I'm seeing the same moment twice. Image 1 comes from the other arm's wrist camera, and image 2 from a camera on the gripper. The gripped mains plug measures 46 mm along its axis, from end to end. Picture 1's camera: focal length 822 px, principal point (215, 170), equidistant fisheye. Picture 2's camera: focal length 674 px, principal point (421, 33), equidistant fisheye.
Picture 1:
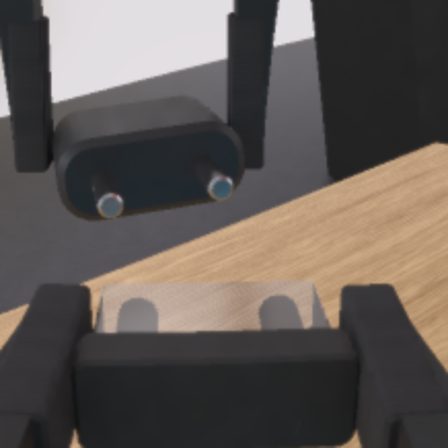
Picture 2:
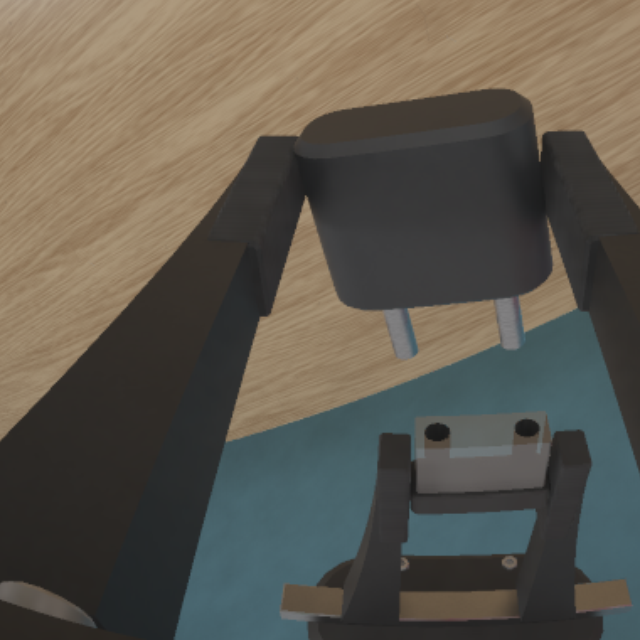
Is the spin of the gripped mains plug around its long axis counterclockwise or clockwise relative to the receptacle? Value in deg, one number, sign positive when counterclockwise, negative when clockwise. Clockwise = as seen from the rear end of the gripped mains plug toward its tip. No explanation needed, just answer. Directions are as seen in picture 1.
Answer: -5.6
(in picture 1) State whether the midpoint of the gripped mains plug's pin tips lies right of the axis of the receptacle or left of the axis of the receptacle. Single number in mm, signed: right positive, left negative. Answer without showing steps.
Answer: -5.5
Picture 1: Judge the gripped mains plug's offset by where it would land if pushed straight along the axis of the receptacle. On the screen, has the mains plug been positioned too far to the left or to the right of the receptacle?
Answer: It has been positioned too far to the left.
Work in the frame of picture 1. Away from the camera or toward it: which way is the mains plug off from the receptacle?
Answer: toward
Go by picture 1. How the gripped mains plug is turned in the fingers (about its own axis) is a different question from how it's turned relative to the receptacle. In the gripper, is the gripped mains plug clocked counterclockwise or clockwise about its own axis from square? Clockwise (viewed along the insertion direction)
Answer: clockwise
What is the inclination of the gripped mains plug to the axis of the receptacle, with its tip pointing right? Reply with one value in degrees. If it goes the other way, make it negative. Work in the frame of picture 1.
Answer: 9.9
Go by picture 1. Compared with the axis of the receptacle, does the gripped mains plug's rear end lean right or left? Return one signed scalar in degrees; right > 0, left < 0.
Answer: -9.9
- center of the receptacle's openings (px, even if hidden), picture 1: (208, 314)
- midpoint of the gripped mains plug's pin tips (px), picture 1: (166, 197)
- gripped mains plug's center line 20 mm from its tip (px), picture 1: (149, 167)
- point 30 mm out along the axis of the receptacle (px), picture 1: (201, 237)
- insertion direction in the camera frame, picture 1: [0.05, 0.27, -0.96]
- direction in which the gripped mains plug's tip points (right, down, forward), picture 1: [0.22, 0.26, -0.94]
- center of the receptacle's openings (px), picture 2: (482, 430)
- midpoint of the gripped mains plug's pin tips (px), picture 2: (459, 349)
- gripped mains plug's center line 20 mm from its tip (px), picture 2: (440, 260)
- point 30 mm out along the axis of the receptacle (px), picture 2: (488, 327)
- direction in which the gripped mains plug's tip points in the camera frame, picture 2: [0.19, 0.95, 0.25]
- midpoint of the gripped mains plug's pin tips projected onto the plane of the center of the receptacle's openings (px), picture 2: (456, 455)
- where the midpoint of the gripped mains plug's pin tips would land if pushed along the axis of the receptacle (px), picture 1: (165, 269)
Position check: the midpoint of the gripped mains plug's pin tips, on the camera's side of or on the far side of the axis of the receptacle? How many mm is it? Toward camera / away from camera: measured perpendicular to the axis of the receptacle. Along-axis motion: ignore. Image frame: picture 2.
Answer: 7.3 mm to the camera's side
